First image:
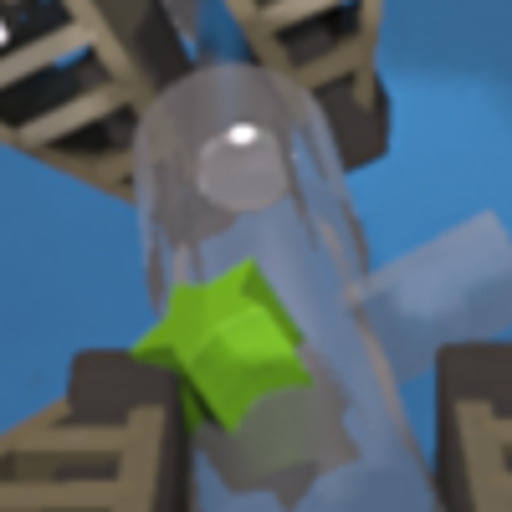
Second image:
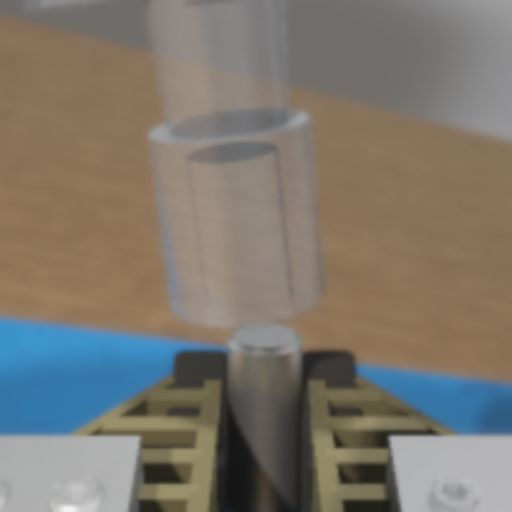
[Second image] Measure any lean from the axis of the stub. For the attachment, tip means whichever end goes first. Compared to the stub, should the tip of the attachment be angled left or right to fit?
Left.
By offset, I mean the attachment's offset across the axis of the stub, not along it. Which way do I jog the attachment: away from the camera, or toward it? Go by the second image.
away
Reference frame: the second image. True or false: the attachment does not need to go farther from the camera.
False
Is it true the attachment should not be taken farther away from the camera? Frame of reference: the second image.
No
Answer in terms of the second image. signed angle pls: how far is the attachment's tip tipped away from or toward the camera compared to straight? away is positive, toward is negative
+2°
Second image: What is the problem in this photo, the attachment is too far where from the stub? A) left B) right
A
